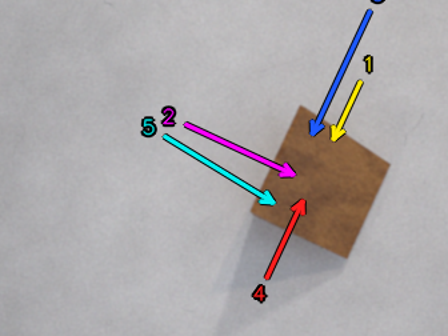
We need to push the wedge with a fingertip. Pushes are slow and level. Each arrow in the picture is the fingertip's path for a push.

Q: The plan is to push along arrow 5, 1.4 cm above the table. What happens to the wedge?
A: It slides, and turns counterclockwise by about 20° (seen from above).
